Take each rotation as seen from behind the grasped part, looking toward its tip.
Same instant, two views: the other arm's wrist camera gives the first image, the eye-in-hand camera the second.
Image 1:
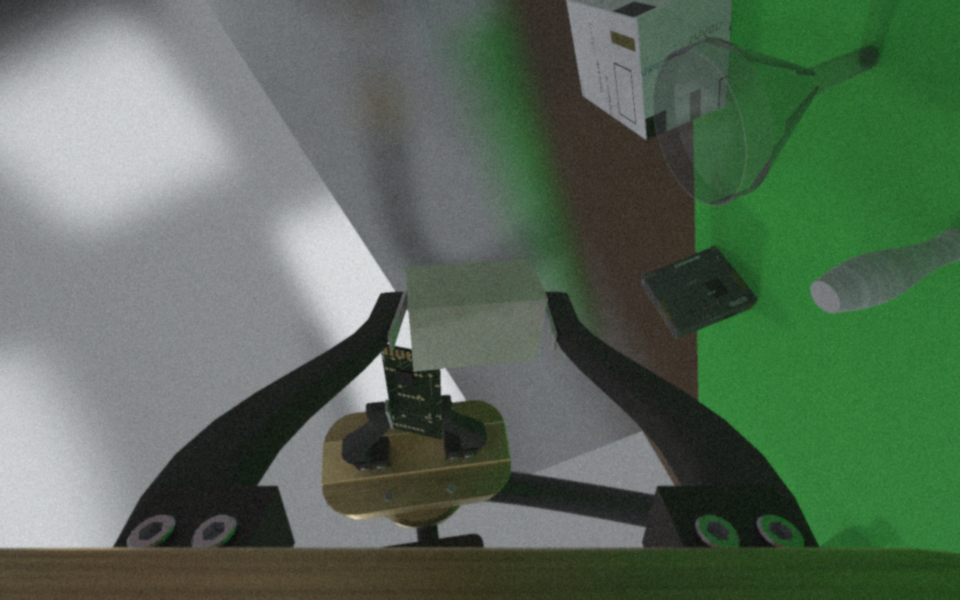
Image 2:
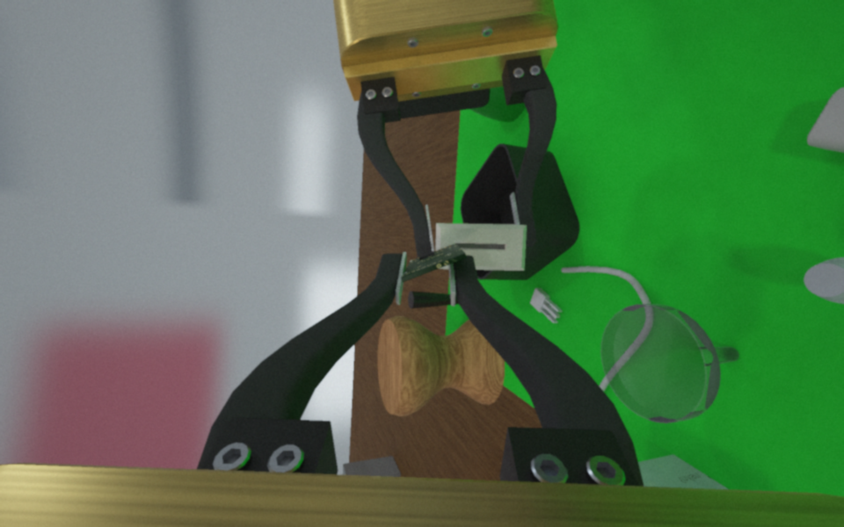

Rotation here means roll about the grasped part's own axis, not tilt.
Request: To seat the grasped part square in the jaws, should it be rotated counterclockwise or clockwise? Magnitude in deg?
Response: Clockwise, 22.4°
